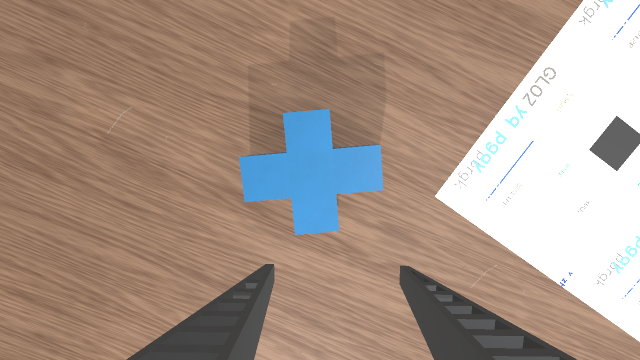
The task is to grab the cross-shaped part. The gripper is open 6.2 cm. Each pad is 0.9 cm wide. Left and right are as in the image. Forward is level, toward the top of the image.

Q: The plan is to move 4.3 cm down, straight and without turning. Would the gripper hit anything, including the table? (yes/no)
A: no

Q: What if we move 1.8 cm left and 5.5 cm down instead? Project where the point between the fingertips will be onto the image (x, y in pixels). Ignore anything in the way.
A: (306, 237)

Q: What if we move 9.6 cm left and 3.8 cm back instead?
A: (149, 344)

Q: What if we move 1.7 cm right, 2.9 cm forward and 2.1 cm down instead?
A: (365, 206)
